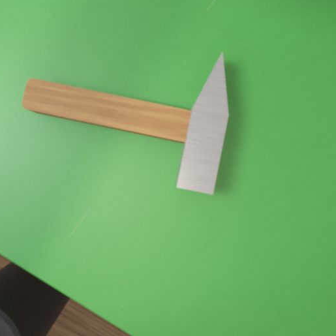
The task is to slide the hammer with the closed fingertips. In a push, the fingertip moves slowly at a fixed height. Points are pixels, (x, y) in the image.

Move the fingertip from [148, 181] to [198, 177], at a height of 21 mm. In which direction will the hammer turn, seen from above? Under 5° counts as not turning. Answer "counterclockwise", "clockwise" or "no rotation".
counterclockwise
